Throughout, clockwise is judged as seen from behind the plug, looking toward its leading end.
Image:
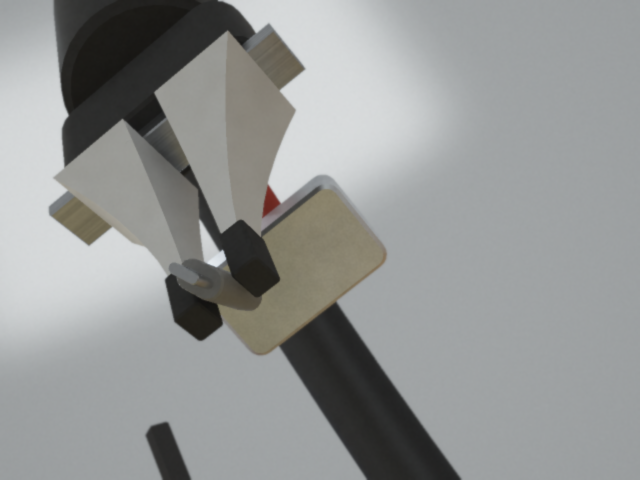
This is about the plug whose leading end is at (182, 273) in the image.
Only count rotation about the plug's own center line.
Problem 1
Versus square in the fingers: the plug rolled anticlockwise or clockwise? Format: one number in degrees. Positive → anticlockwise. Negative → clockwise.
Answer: -28
